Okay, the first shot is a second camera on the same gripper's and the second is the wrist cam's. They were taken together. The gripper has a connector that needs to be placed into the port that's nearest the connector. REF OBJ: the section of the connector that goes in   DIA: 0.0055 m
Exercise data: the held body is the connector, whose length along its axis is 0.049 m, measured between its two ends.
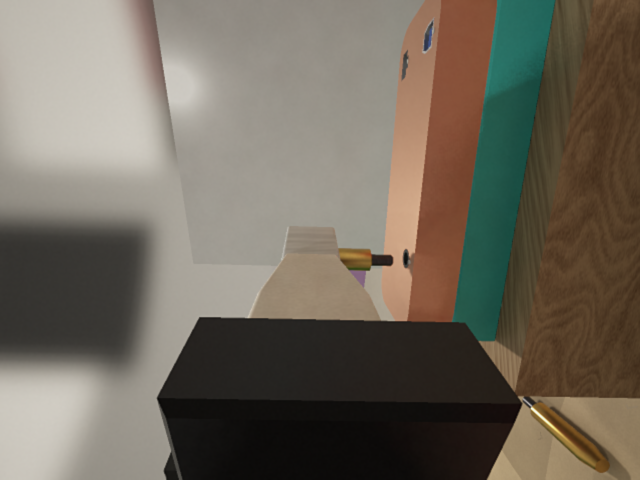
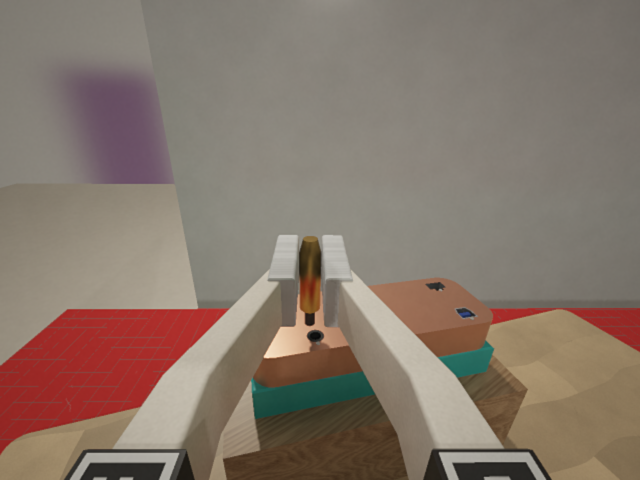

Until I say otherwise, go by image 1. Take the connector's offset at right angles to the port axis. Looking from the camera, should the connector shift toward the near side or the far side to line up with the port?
Near side
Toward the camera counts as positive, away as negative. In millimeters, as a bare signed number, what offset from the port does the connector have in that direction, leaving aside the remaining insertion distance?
-4
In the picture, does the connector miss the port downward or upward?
It misses downward in the picture.
